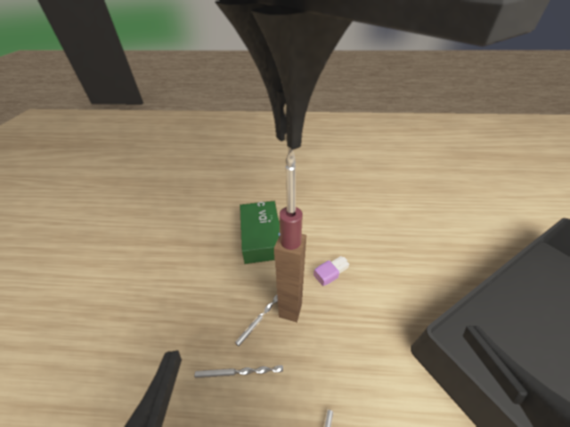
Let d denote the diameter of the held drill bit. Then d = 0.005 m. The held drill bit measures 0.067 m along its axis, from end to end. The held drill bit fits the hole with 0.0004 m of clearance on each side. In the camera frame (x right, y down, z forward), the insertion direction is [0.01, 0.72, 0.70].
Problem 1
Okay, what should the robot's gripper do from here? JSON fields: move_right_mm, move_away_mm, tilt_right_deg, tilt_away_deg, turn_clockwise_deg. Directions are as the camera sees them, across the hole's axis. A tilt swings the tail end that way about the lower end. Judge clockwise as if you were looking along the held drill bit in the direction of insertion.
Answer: {"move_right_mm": 0.0, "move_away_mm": 0.2, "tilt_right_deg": 1, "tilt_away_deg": 0, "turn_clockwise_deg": 0}
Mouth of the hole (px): (290,213)
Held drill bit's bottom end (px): (291,210)
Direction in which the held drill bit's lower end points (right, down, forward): [0.02, 0.71, 0.70]
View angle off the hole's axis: 46°
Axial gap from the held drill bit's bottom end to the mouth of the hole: 3 mm
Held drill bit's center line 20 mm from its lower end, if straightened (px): (291,182)
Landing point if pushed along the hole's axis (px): (291,213)
